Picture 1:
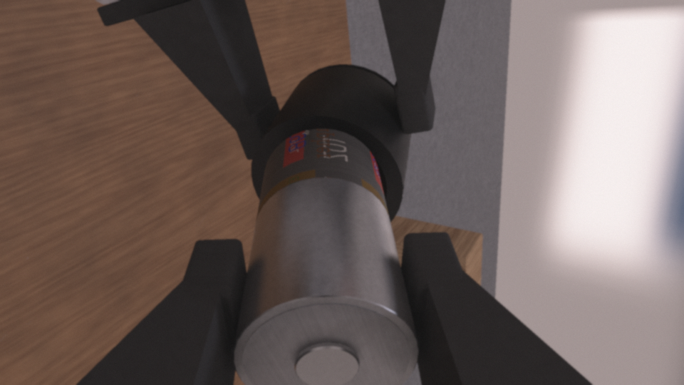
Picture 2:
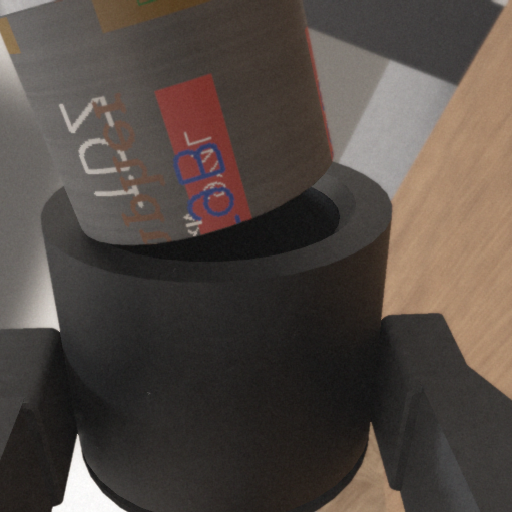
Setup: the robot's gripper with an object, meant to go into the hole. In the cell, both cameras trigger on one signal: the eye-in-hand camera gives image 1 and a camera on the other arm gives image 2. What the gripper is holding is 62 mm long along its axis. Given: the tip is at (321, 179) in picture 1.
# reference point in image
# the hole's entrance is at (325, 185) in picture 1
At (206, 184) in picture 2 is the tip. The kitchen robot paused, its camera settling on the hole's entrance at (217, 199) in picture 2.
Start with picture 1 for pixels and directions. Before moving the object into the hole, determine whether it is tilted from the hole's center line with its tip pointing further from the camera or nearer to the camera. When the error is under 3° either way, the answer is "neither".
further

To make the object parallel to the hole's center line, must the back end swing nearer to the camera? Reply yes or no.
no

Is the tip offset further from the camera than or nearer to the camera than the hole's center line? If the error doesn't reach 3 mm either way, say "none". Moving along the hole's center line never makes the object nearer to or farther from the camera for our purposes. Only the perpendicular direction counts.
nearer

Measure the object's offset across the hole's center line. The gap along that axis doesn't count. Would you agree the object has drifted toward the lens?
Yes

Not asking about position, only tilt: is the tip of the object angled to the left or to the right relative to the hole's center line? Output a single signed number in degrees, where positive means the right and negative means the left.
-12.1
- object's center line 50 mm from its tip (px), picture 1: (325, 314)
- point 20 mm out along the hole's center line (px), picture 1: (309, 228)
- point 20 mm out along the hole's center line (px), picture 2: (212, 46)
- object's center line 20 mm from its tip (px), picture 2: (156, 23)
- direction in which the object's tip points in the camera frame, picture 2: [0.26, 0.86, 0.45]
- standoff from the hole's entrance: 3.9 mm
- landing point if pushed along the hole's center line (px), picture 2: (207, 212)
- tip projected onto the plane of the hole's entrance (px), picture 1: (324, 172)
